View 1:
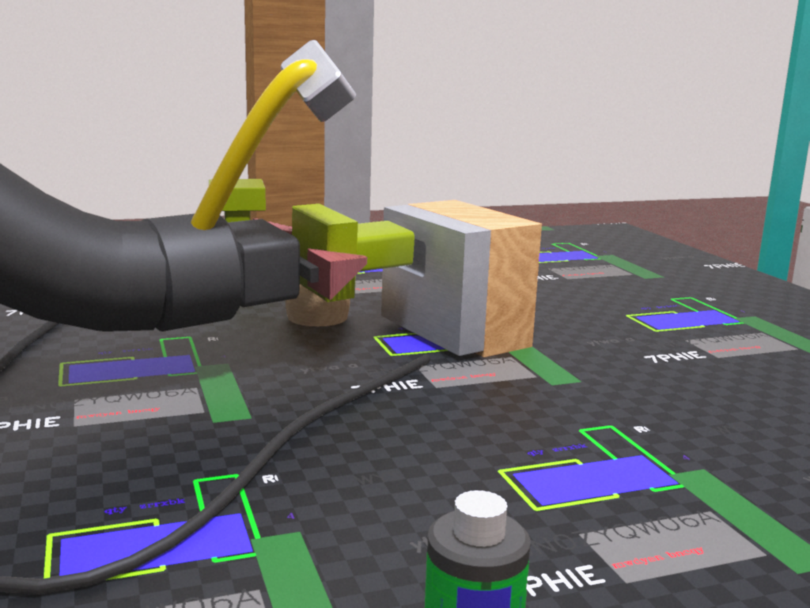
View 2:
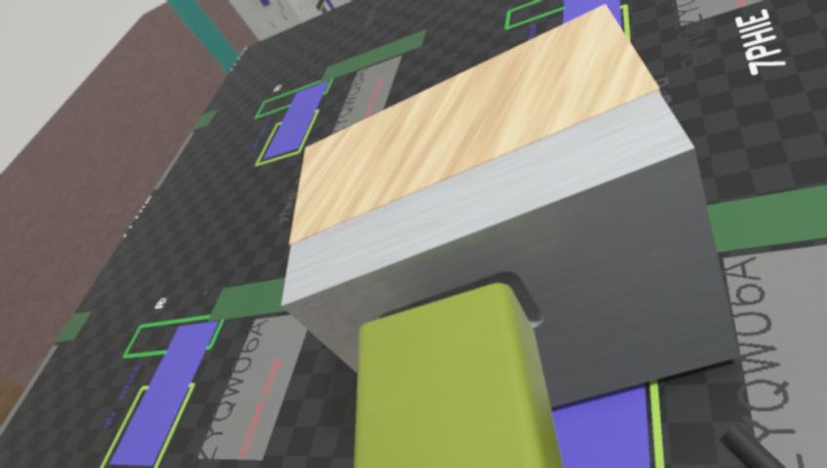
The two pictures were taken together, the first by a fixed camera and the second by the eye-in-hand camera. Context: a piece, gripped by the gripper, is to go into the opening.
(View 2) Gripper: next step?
Roll the piece 3° anticlockwise, as seen from its rear end. Move the piece 3.9 mm to the right and 9.3 mm away from the viewer. Then slide it straight in.

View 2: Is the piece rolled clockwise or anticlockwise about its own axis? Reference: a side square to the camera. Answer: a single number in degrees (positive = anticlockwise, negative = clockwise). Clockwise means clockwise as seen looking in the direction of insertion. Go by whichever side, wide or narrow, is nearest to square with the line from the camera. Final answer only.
19
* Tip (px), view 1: x=398, y=242
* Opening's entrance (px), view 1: x=410, y=254
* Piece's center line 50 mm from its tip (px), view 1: x=339, y=249
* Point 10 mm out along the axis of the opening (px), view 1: x=398, y=255
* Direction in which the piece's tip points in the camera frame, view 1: [0.84, -0.14, 0.53]
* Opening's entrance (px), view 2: x=461, y=320
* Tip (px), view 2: x=447, y=332
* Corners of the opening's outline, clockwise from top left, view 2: x=373, y=317, x=513, y=267, x=547, y=323, x=418, y=364
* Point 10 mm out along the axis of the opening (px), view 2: x=465, y=351
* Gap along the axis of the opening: 10.2 mm
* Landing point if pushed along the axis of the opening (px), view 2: x=444, y=300
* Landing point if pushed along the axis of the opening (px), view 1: x=410, y=241
